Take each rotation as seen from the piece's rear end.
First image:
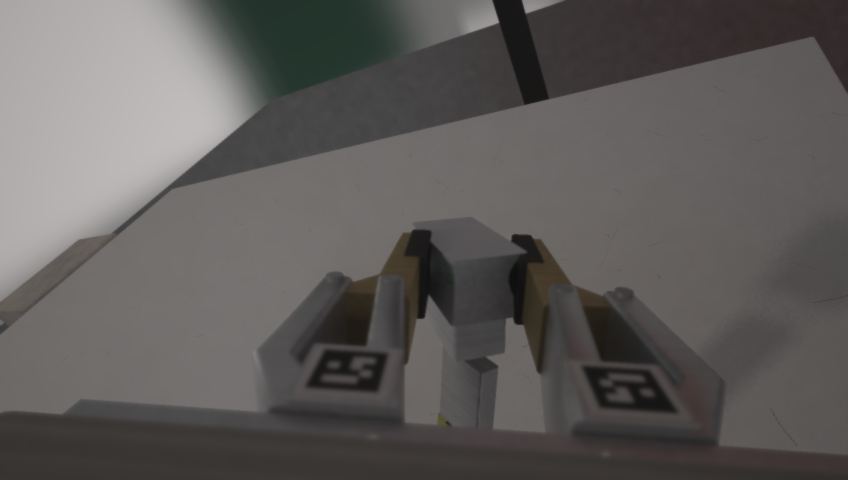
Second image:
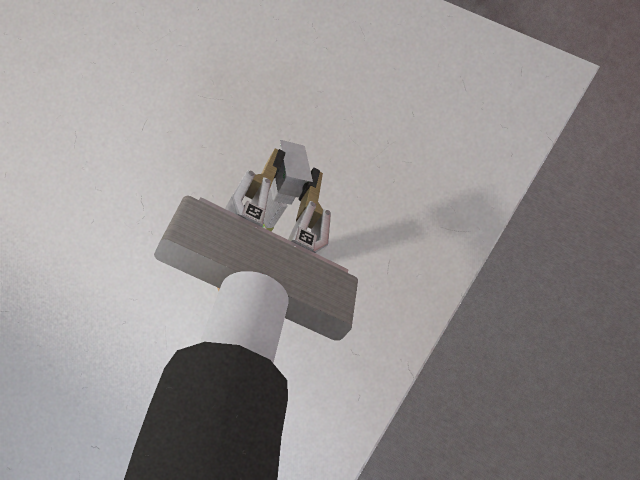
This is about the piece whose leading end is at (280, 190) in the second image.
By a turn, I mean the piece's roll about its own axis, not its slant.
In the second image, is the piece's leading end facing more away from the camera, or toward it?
away

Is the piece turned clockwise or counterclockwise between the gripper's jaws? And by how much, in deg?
19.0° counterclockwise
